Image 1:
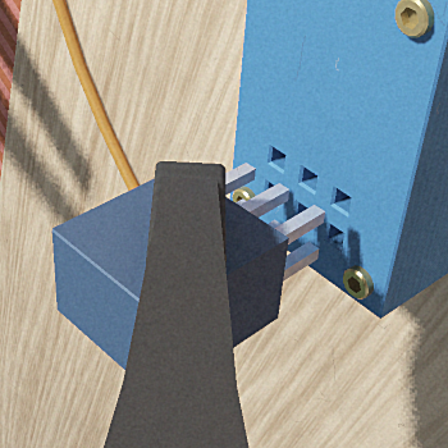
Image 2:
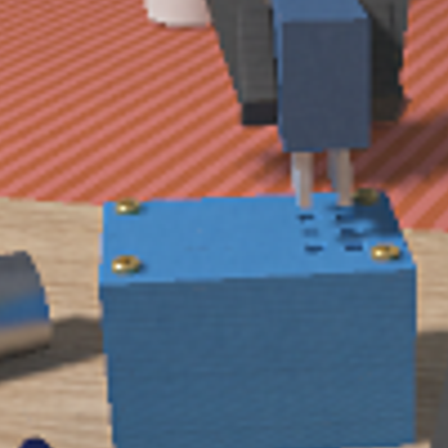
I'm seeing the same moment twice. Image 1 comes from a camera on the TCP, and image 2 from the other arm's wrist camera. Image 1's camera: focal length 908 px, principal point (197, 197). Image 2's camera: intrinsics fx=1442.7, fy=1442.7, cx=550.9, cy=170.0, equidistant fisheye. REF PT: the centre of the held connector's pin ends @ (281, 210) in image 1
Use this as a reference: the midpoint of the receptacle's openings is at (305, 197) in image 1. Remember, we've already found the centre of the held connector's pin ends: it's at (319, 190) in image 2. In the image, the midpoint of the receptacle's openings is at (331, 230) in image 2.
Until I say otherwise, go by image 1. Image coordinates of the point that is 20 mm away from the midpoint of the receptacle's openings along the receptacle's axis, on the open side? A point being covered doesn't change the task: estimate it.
(223, 240)
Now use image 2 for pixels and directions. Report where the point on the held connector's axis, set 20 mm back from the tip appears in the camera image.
(318, 98)
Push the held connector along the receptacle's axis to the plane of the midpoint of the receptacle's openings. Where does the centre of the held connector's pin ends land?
(320, 227)
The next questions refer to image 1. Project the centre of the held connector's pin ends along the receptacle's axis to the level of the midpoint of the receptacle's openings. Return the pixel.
(314, 192)
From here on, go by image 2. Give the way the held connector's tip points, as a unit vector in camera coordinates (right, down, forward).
[-0.04, 0.94, 0.33]
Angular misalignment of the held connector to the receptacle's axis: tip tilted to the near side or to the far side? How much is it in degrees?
2° to the near side
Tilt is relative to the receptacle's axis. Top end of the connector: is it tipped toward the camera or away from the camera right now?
away
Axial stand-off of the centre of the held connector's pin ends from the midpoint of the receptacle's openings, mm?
8 mm
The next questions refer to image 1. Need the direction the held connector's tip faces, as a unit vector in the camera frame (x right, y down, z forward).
[0.73, -0.38, 0.57]
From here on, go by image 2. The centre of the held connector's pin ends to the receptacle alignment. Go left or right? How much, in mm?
2 mm right
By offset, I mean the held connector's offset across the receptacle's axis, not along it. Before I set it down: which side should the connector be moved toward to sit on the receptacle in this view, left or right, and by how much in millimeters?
Right, 2 millimeters
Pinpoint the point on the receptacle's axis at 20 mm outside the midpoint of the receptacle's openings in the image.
(331, 140)
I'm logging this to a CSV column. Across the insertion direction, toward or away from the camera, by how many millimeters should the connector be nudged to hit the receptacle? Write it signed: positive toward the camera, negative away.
2
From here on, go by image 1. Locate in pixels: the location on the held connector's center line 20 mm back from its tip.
(197, 258)
